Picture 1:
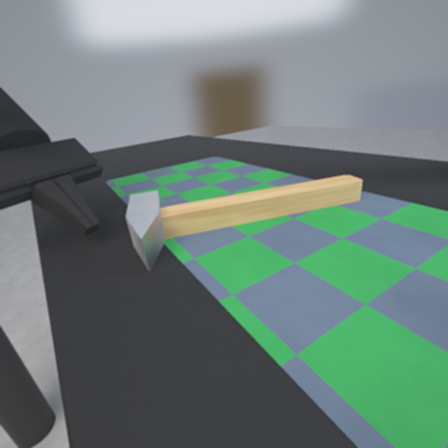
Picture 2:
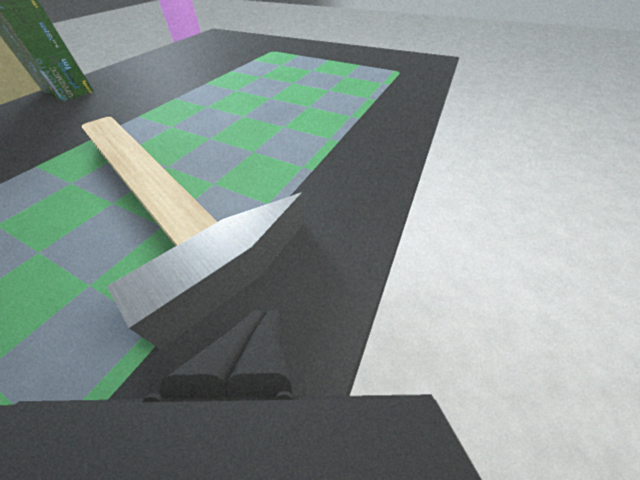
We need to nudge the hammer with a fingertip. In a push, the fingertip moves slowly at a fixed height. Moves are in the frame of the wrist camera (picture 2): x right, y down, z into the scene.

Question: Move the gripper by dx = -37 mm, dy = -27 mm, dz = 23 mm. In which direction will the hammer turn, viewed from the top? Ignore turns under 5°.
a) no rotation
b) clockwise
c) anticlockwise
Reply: a

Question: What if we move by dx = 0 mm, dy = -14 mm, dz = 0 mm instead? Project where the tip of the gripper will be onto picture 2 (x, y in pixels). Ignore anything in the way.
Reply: (267, 293)

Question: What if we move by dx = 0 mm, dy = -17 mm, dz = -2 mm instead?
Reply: (266, 289)
